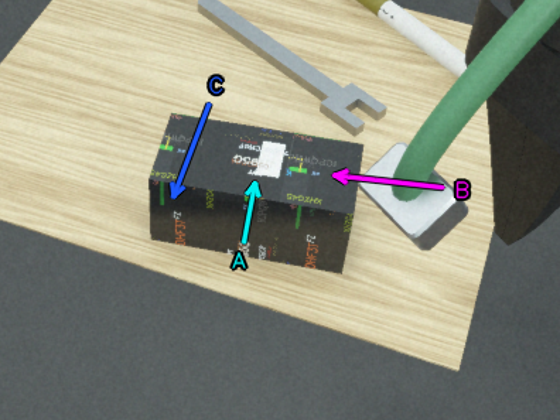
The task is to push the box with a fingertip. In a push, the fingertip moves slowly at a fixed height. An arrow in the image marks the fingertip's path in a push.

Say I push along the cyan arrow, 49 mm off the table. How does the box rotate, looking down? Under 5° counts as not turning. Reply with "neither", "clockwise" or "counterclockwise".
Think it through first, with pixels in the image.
The push goes from [243, 241] to [255, 183].
In the image, it goes mostly up.
The center of mass is at [255, 192]. Projected to the push's height, it's at [257, 168].
The push's line passes through the center of mass.
Pushing up, through the center of mass, slides it with almost no turn.
Answer: neither
